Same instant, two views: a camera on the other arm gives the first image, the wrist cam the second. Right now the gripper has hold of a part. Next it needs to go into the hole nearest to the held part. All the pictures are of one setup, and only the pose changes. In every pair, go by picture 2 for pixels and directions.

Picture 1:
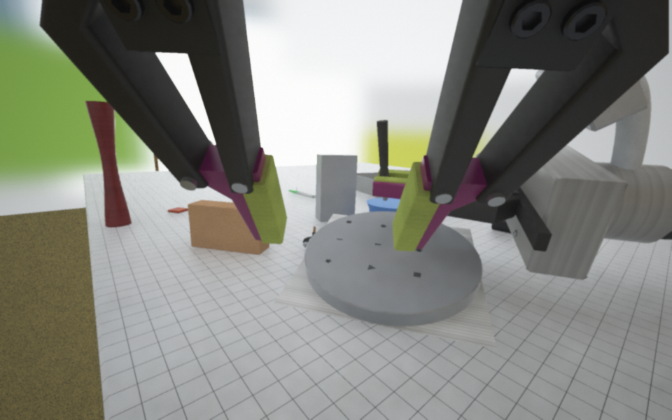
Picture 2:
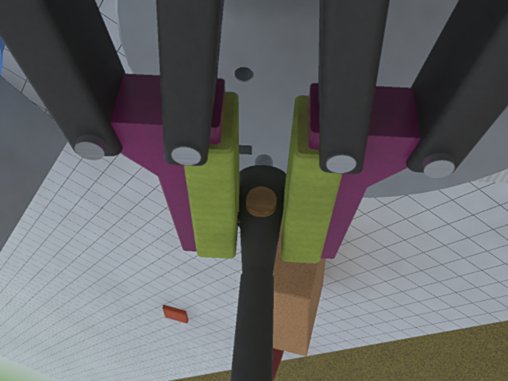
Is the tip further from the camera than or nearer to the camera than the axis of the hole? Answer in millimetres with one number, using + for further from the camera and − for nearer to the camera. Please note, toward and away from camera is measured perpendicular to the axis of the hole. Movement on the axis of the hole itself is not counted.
-1
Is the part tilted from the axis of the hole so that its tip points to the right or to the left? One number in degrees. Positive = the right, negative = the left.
0
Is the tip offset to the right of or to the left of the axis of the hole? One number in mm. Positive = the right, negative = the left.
6
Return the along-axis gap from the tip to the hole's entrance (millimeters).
27

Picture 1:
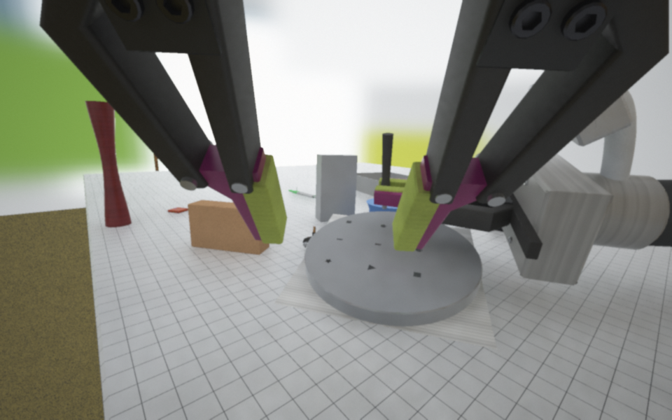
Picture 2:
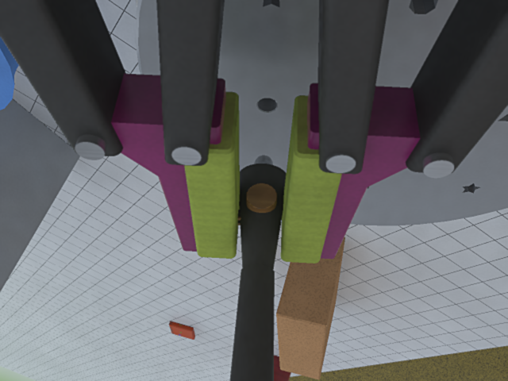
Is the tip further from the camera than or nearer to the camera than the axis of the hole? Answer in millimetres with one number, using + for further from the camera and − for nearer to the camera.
0
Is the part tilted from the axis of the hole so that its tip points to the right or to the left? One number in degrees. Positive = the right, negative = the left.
0
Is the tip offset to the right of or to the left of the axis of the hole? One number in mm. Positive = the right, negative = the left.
0
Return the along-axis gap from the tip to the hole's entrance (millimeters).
17

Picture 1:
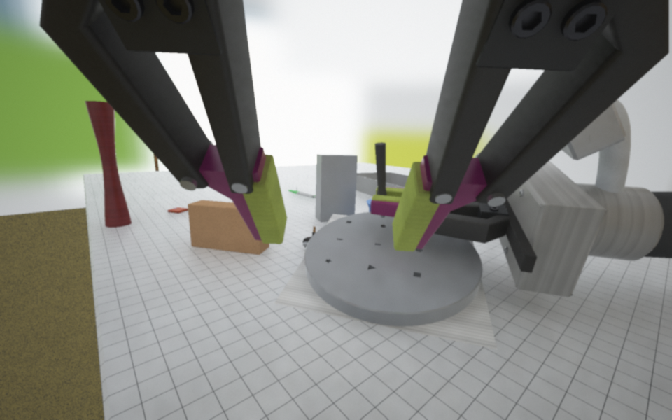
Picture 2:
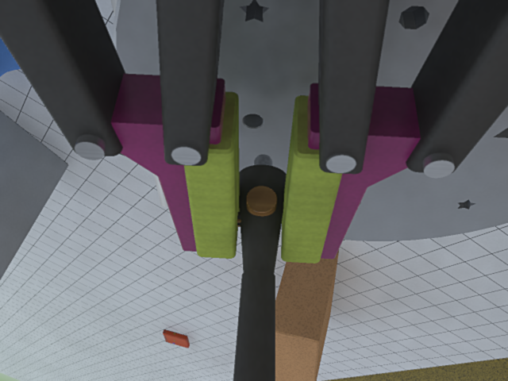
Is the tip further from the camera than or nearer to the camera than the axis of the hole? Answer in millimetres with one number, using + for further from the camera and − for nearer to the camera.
1
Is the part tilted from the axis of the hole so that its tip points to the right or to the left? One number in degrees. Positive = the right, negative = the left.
-1
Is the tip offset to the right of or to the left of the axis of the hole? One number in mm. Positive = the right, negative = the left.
3
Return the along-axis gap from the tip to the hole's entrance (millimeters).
10

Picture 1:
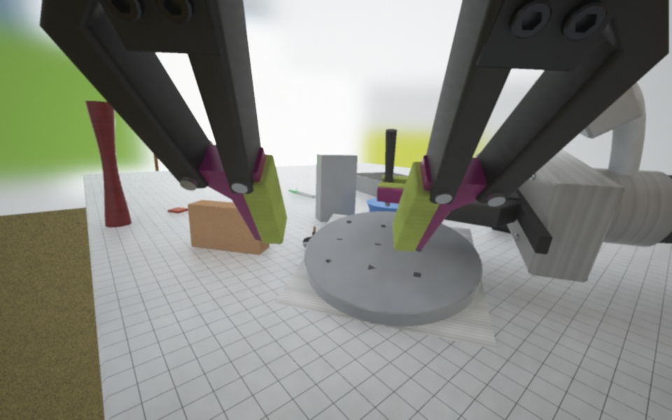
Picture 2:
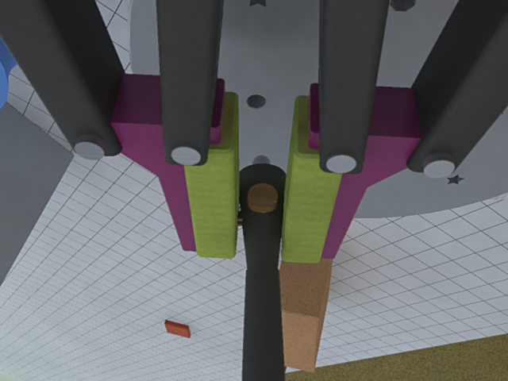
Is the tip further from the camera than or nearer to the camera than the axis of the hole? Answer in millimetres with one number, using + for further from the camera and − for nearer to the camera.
-3
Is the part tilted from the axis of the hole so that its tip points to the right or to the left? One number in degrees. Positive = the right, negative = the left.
-2
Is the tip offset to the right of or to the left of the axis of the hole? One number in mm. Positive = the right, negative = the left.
2
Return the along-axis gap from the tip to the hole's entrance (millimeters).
20
